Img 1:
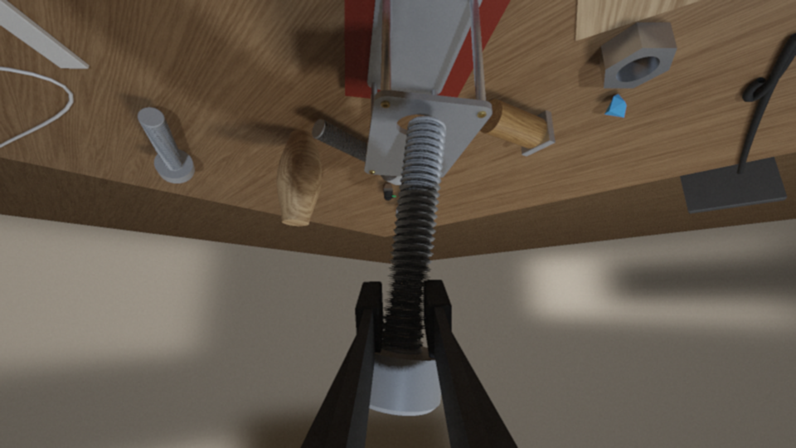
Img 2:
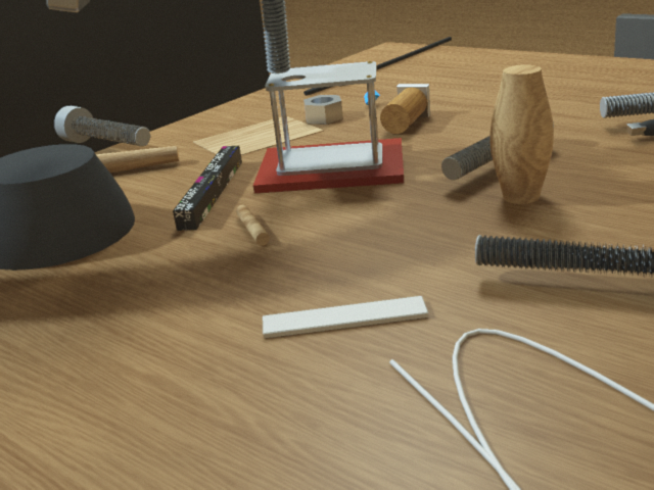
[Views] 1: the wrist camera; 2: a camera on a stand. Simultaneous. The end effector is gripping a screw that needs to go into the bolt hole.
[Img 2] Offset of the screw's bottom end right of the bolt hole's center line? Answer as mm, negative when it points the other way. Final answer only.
-11.5
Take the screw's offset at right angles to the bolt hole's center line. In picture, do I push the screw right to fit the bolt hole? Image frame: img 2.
Yes
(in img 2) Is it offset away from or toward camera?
Away
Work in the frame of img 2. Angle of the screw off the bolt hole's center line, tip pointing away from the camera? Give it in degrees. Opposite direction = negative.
7
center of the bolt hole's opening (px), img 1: (415, 125)
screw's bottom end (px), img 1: (427, 126)
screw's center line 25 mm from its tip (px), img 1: (421, 172)
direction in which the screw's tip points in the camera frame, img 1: [0.13, -0.97, 0.21]
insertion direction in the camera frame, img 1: [0.00, -0.97, 0.25]
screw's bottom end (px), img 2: (278, 70)
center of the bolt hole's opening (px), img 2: (293, 78)
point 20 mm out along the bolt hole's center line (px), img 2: (290, 54)
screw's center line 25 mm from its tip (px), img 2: (276, 41)
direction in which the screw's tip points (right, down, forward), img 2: [0.05, 0.84, 0.54]
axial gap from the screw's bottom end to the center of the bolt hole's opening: 7.2 mm
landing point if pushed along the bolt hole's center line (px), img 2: (279, 78)
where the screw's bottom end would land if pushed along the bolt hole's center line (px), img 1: (426, 113)
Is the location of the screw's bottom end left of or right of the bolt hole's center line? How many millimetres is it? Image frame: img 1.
6.2 mm right
